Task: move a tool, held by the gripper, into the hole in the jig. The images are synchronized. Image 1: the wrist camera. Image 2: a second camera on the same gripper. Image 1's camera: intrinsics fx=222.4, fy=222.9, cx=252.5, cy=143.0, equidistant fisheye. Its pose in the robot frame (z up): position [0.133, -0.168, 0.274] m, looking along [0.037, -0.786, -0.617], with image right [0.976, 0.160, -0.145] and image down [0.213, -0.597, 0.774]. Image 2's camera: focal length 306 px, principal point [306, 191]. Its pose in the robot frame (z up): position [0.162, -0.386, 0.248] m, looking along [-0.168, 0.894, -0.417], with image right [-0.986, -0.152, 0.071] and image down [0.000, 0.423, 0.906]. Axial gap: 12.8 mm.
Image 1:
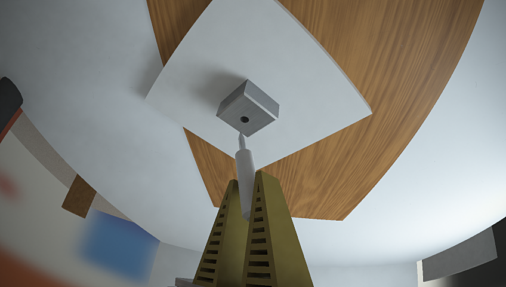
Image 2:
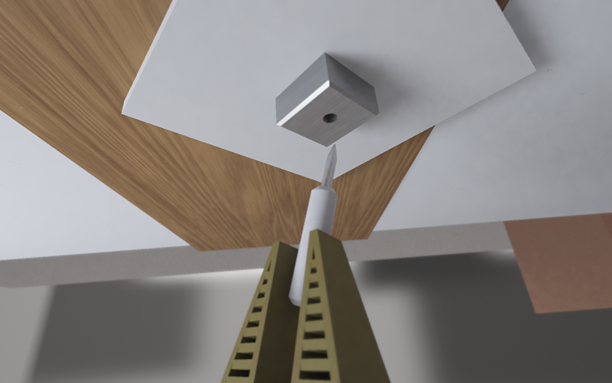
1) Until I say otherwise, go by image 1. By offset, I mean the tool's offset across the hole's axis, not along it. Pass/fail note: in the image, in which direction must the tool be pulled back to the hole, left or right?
Right
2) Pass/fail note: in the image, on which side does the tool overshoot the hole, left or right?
Left
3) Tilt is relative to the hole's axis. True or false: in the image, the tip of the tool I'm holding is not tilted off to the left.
False
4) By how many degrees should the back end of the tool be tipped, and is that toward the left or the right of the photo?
14°, toward the left.
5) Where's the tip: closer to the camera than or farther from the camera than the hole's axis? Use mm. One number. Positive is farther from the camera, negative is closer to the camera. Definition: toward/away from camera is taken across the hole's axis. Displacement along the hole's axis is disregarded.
-1
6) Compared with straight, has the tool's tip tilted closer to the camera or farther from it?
Farther from the camera.
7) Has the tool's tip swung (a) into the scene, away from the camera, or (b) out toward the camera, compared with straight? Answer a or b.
a
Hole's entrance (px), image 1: [244, 119]
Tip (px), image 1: [240, 132]
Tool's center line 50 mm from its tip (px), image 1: [249, 194]
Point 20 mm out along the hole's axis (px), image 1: [239, 141]
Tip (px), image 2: [334, 144]
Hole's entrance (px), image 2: [330, 118]
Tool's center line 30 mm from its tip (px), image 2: [320, 213]
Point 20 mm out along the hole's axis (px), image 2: [335, 158]
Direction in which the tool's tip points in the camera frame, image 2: [0.21, -0.94, 0.26]
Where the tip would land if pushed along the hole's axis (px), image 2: [331, 119]
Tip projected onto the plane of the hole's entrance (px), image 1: [243, 118]
